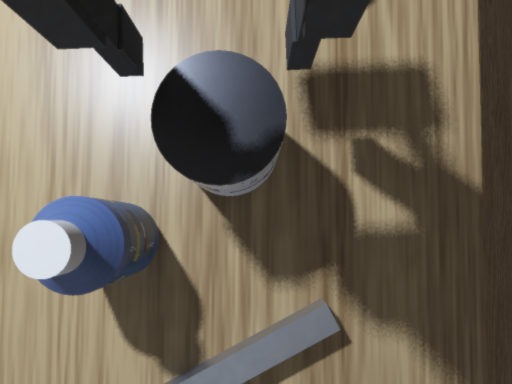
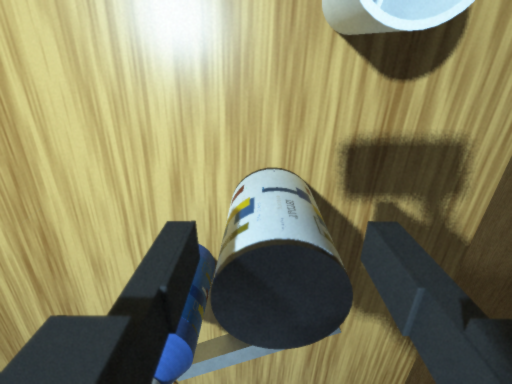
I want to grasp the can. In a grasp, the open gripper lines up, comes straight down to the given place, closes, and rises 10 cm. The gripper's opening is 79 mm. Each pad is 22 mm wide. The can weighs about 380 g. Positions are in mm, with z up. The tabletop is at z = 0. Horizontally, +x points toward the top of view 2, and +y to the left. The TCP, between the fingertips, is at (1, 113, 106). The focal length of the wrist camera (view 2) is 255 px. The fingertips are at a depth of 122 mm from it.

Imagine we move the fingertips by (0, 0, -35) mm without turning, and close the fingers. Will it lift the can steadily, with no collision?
No.

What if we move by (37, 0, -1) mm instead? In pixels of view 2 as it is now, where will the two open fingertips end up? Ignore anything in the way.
(191, 166) and (377, 165)

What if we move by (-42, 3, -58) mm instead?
(217, 241) and (321, 241)
